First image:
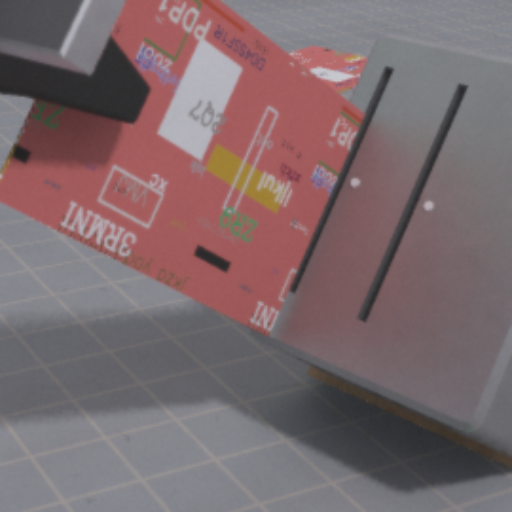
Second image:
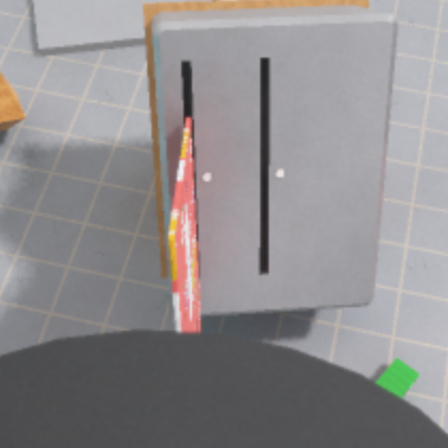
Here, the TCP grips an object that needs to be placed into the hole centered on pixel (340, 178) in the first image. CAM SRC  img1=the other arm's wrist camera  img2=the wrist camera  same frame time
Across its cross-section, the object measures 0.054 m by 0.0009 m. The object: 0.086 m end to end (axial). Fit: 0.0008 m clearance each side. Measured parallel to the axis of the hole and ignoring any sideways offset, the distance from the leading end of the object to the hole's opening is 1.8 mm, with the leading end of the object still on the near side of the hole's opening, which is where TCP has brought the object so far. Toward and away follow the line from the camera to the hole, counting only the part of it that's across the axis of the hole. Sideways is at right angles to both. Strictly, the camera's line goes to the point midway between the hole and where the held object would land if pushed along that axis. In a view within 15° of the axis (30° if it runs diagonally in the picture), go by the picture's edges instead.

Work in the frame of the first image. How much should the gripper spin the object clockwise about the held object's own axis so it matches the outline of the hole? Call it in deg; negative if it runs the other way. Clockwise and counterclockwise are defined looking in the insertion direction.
1

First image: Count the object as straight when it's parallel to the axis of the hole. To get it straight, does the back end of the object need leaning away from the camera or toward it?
Toward the camera

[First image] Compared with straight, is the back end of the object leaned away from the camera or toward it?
Away from the camera
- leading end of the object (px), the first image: x=316, y=223
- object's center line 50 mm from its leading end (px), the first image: x=179, y=136
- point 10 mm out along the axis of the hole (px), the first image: x=319, y=162
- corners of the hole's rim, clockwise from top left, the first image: x=385, y=66, x=394, y=68, x=294, y=293, x=286, y=290
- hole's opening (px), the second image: x=191, y=177
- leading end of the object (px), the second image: x=194, y=224
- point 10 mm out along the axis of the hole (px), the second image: x=193, y=188
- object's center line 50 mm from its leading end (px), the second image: x=189, y=305
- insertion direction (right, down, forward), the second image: [-0.08, -0.49, 0.87]
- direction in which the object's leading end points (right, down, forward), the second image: [0.00, -0.49, 0.87]
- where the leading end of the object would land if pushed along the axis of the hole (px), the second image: x=193, y=222
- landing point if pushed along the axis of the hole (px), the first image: x=320, y=226
